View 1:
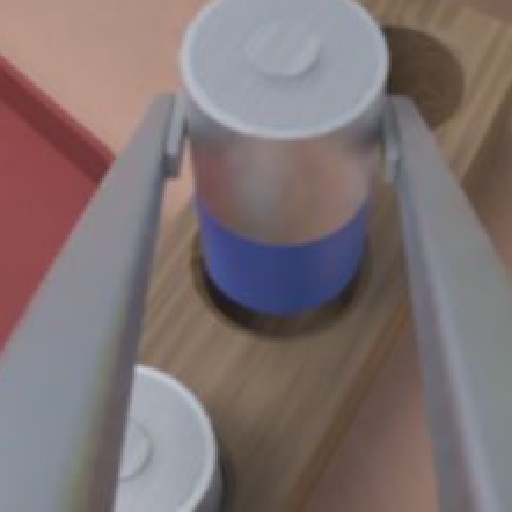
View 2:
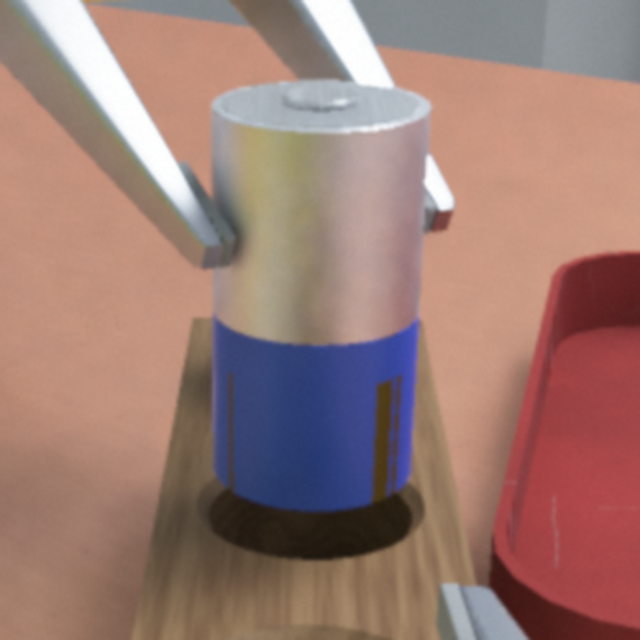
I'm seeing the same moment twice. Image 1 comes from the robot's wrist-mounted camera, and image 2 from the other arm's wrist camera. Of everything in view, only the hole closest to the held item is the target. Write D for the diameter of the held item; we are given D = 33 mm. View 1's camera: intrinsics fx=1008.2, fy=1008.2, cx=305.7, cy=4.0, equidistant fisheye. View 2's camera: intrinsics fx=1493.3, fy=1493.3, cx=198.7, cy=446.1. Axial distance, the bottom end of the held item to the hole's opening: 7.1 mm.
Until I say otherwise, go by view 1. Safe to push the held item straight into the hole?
Yes. It's lined up and straight, so push it straight in.
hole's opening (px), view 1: [281, 259]
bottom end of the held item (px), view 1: [281, 242]
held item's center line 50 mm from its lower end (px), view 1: [283, 95]
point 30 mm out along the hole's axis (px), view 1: [282, 184]
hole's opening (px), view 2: [310, 503]
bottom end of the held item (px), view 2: [311, 466]
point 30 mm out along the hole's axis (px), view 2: [313, 338]
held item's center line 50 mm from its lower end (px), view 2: [318, 174]
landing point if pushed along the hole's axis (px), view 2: [310, 504]
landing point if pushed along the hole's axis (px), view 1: [281, 258]
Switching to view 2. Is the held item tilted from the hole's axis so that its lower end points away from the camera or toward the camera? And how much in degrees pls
0°
